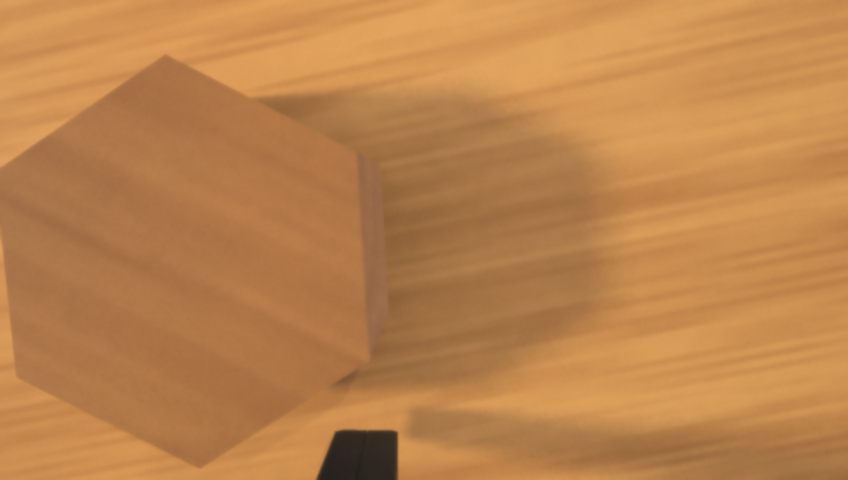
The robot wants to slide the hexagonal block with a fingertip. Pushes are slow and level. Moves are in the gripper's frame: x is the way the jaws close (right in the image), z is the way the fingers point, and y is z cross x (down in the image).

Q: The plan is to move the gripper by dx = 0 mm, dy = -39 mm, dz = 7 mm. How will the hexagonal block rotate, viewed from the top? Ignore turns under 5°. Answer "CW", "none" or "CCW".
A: CCW
